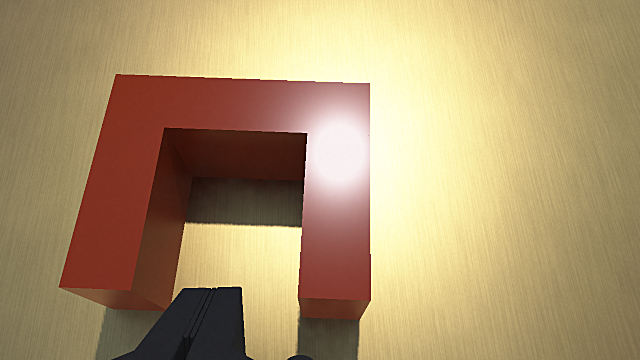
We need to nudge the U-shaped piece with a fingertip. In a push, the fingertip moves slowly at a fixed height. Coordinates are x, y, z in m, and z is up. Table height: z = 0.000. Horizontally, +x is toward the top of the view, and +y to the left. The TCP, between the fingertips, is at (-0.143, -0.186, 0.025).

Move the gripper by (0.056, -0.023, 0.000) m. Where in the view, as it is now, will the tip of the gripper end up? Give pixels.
(314, 127)

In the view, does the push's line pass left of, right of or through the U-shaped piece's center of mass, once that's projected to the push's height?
Right of it

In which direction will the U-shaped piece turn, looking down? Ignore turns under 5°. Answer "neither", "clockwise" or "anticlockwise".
anticlockwise

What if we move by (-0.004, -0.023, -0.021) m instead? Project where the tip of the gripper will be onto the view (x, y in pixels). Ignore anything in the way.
(312, 356)

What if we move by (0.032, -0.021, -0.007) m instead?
(308, 215)
